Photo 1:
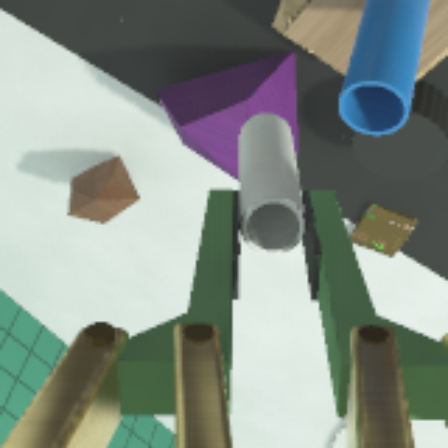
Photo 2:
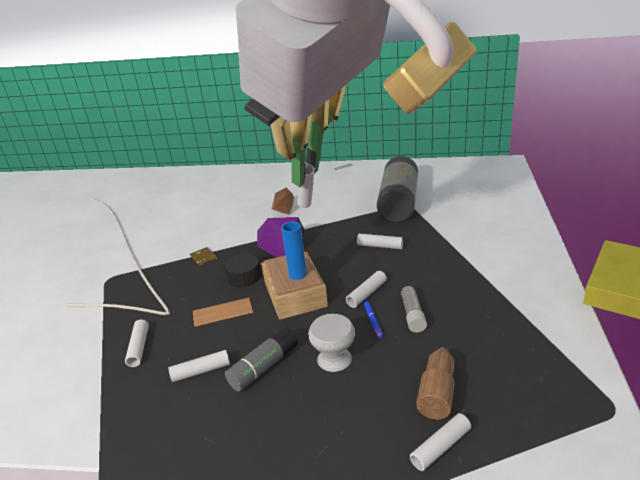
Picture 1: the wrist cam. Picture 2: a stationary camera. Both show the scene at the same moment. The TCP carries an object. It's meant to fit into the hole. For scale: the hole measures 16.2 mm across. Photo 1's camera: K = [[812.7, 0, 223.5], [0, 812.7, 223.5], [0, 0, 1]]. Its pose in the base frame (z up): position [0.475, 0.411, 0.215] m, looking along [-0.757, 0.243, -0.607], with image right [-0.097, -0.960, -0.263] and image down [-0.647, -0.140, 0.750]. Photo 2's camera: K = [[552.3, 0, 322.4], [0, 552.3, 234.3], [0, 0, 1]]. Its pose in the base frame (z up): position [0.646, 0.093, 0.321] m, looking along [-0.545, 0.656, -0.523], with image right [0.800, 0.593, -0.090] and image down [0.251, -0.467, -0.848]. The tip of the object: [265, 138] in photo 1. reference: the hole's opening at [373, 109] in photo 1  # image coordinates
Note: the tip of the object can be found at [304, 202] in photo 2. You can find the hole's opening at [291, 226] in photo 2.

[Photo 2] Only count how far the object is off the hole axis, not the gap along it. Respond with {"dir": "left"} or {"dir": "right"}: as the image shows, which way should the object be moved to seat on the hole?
{"dir": "left"}
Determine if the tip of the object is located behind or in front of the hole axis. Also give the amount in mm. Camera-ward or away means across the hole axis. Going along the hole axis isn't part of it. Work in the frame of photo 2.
20.9 mm behind
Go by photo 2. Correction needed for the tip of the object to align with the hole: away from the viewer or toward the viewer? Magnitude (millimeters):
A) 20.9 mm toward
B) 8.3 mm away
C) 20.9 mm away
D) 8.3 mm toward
A
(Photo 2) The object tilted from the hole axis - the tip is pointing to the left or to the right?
left
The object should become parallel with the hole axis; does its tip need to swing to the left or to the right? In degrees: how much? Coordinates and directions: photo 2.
6° right
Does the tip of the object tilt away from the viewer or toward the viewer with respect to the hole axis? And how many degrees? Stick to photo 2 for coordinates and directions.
27° away
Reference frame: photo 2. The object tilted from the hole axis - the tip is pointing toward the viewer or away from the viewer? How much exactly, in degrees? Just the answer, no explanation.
27° away
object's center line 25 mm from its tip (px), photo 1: [268, 175]
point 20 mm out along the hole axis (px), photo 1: [361, 162]
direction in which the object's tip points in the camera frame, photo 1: [0.02, -0.45, 0.89]
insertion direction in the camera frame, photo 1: [0.26, -0.75, 0.61]
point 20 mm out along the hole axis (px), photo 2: [288, 208]
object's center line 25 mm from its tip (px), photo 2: [305, 187]
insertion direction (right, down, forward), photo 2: [0.09, 0.85, 0.52]
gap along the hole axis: 13.3 mm
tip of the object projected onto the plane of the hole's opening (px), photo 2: [305, 214]
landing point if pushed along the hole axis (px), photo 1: [277, 105]
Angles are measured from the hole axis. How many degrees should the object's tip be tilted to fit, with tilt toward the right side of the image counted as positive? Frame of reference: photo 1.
10°
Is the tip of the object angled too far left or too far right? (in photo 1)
Too far left
